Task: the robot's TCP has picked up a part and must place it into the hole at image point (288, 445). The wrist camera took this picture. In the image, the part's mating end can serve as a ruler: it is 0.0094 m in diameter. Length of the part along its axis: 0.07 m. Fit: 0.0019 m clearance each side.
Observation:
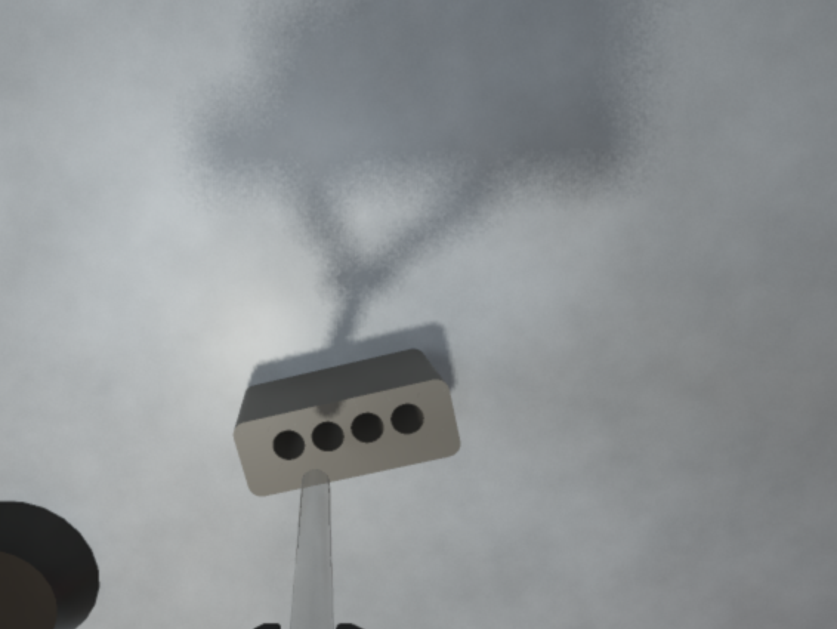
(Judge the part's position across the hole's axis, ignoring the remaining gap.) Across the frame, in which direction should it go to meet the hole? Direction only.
left
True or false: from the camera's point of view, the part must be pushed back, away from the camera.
True
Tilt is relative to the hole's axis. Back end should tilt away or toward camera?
away
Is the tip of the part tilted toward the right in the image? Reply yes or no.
yes
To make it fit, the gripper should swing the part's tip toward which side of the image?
Left
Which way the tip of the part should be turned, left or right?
It should be turned to the left.
